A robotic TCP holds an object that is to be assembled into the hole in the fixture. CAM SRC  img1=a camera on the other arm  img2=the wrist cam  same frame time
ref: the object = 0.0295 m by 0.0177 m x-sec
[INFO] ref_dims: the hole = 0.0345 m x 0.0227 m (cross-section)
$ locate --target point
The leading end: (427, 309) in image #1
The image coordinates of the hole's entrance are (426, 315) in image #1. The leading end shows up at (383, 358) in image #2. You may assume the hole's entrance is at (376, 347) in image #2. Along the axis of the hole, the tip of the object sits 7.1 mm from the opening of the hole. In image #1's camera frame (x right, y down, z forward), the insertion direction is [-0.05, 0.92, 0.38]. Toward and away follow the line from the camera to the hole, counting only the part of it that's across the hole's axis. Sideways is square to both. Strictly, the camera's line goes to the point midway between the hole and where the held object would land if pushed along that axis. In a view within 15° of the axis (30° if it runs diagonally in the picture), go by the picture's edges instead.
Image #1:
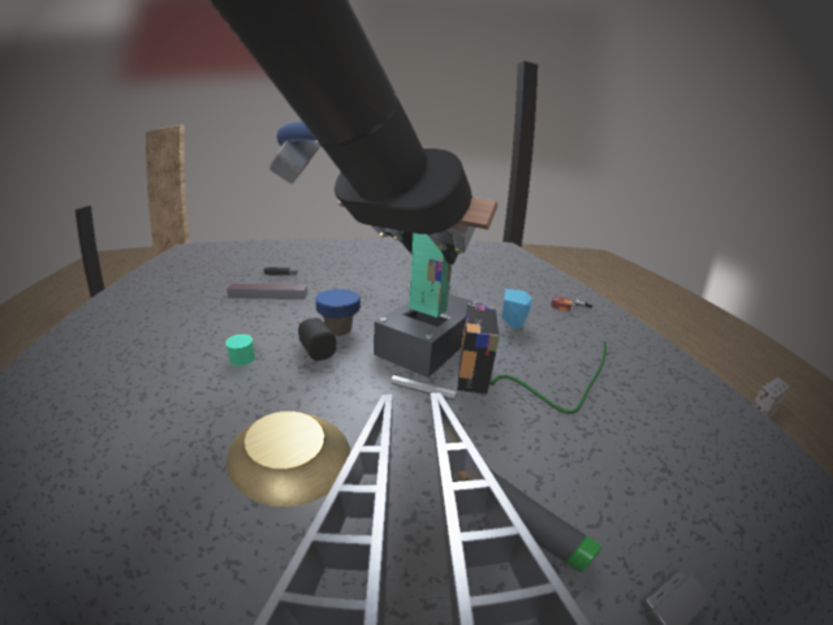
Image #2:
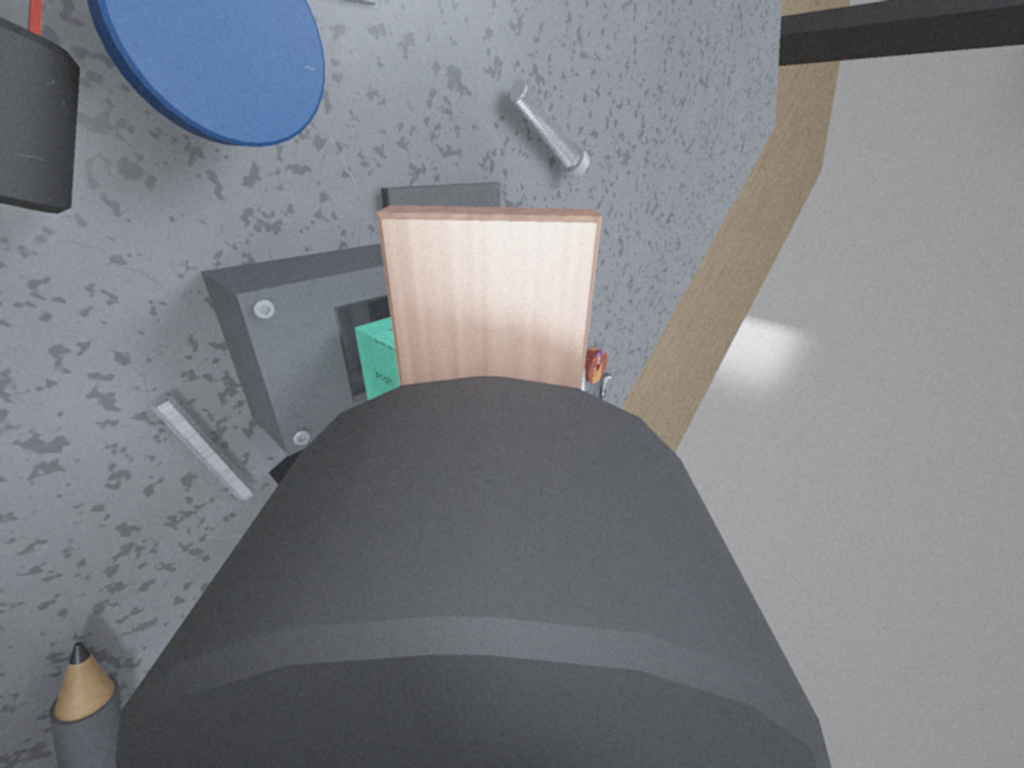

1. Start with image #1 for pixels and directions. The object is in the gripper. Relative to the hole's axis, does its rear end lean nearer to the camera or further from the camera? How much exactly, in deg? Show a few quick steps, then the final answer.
If it were straight, the object would be seen about 66° from end-on
It's seen about 66° from end-on
Its rear end leans 66 - 66 = 0°
Answer: 0°
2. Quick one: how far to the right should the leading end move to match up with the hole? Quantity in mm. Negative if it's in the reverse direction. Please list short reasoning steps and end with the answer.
Leading end at (427, 309), hole at (426, 315)
Gap along the axis ≈ 7.1 mm
Pushed straight in, it lands at (427, 317)
Its miss has a component of 0.4 px to the right
Scale that way ≈ 1.11 px/mm
Offset = 0.4 / 1.11 = 0.4 mm
Answer: -0.4
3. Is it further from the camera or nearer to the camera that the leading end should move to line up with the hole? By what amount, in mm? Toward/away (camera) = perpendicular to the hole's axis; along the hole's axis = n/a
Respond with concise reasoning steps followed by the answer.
Image #1: leading end at (427, 309), hole at (426, 315)
Image #2: leading end at (383, 358), hole at (376, 347)
Let g be the gap along the axis, d the offset away from image #1's camera, and s the offset to the right in image #1
s ≈ 0.4 mm
In image #1 it looks 5.5 mm out along the axis: 0.91 g + 0.42 d = 5.5
In image #2 it looks 2.3 mm across the axis (down is positive): -0.95 d + 0.3 s = 2.3
Solving: g = 7.1 mm, d = -2.3 mm
Answer: Further, 2.3 mm
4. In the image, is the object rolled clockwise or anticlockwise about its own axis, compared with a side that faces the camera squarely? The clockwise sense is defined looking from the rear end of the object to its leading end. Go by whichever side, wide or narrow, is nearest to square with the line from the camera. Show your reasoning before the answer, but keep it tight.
Across its leading end, its midline runs from (413, 305) to (442, 314)
Square to the camera, that would run from (411, 308) to (444, 311)
So it's rolled about 29° clockwise
Answer: Clockwise
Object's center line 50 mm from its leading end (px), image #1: (432, 255)
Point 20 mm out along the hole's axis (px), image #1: (428, 295)
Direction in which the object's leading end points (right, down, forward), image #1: [-0.06, 0.92, 0.38]
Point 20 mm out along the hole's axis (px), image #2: (408, 365)
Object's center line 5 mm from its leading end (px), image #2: (391, 363)
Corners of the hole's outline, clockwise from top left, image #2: (339, 311), (397, 296), (407, 377), (356, 398)
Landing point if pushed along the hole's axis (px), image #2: (372, 352)
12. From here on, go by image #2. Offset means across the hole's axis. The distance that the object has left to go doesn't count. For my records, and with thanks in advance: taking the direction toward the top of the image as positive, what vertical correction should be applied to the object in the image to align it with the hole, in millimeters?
+2.3 mm
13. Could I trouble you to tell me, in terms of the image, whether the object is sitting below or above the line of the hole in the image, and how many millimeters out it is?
Below, 2.3 mm
